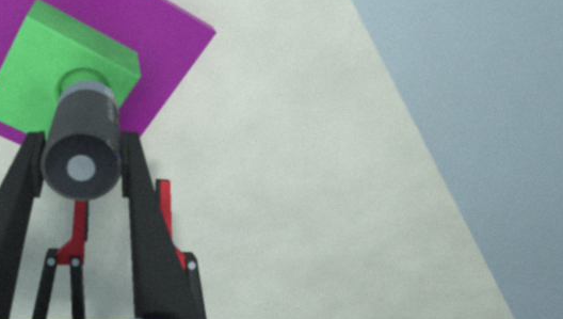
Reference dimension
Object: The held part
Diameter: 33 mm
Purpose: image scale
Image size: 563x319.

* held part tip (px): (88, 108)
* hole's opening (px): (84, 94)
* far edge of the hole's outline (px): (81, 116)
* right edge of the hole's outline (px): (110, 96)
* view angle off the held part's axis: 22.9°
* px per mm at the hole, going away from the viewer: 1.4
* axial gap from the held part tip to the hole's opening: 37.5 mm
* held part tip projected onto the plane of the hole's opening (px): (90, 78)

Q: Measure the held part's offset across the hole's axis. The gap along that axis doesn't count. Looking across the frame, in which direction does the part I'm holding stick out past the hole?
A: To the right.

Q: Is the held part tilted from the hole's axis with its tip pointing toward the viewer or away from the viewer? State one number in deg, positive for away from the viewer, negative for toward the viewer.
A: +7.1

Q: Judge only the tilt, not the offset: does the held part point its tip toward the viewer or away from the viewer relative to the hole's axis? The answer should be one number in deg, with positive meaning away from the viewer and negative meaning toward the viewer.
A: +7.1

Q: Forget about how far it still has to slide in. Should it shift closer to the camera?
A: No
